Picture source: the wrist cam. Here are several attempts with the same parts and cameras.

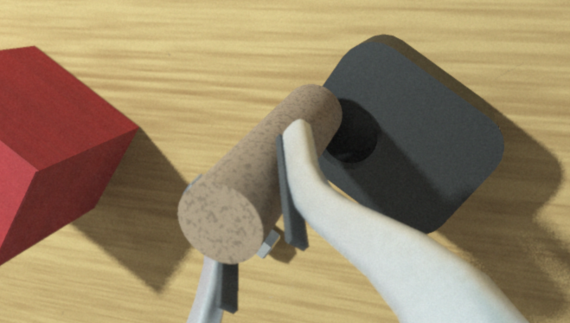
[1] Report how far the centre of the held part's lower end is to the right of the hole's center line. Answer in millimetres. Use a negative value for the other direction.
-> -9.9
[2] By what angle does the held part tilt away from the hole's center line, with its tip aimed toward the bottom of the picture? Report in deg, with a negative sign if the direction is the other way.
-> -7
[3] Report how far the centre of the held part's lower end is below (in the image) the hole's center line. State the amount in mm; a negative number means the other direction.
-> -9.9
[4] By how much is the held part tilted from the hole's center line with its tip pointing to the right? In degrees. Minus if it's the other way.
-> 2
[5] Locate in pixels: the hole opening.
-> (348, 137)
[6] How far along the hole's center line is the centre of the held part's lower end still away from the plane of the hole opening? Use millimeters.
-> 9.8 mm

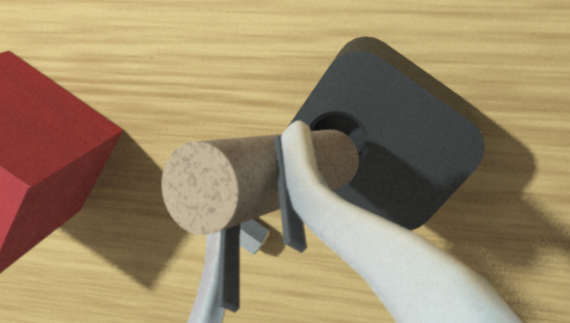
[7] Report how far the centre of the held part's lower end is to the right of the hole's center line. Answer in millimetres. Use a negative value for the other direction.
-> 0.0
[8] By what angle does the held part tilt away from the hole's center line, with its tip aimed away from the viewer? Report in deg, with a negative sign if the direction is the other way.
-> 10
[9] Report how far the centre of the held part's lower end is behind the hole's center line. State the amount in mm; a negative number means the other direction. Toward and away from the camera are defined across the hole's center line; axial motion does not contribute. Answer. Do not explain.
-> 0.0
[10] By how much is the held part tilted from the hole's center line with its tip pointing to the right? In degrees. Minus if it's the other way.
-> 20
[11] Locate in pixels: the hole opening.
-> (336, 142)
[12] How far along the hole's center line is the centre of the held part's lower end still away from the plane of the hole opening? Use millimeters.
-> 16.1 mm

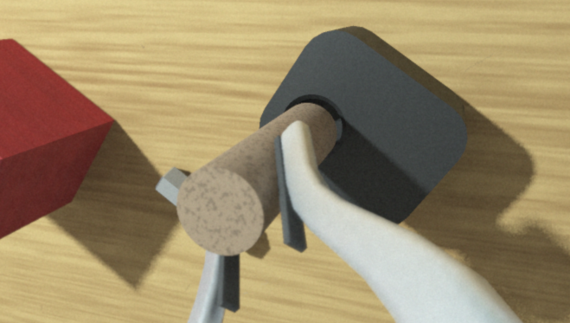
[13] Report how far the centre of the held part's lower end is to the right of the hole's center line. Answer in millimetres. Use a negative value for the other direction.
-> 0.0
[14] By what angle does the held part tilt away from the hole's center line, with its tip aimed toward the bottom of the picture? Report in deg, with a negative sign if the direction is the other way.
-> 0
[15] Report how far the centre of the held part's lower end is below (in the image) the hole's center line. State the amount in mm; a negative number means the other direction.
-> 0.0
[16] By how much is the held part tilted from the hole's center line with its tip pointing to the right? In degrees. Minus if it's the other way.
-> 0
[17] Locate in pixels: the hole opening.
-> (313, 127)
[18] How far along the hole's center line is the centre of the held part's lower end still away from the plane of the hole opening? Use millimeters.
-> 5.8 mm

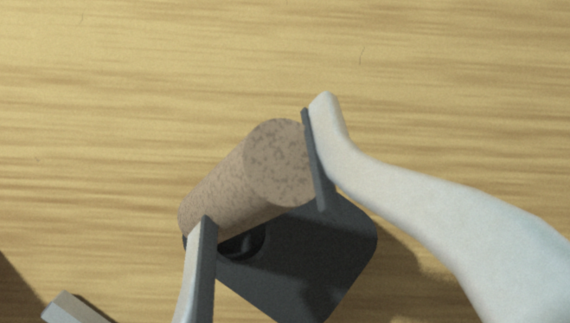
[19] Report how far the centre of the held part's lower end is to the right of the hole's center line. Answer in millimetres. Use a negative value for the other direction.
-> -9.3
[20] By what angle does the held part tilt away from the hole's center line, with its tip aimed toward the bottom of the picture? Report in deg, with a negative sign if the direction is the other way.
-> 17
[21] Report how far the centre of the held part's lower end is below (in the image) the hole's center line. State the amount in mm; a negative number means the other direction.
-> -7.5
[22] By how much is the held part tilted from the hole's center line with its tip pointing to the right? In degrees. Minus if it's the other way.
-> -21
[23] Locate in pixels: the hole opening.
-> (237, 234)
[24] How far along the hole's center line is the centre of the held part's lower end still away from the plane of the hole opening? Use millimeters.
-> Hard to tell from nearly end-on: roughly 0 to 14 mm. A side view would settle it.

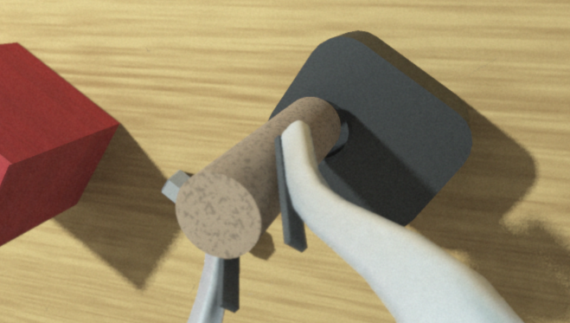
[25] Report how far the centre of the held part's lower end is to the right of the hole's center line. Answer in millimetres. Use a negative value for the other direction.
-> -0.6
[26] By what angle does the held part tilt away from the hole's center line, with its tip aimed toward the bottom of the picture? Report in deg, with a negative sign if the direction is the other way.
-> -2
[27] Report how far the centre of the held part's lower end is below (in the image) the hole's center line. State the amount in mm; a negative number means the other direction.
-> -4.1
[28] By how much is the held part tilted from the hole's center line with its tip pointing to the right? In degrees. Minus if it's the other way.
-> 2
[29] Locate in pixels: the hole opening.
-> (319, 132)
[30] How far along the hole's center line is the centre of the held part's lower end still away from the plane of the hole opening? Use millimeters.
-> 8.0 mm
